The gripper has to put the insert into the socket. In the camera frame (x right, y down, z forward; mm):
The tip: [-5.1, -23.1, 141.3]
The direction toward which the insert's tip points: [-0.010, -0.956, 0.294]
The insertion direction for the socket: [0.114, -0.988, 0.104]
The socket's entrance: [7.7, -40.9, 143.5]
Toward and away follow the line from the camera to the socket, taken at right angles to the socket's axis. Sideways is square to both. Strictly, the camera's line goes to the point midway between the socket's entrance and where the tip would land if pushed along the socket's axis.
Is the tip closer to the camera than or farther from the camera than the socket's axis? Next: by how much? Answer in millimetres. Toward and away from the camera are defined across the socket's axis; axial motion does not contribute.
0 mm

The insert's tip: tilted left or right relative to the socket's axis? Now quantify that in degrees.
6.7° left

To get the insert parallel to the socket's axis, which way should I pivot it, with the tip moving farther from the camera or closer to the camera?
closer

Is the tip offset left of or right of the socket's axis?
left
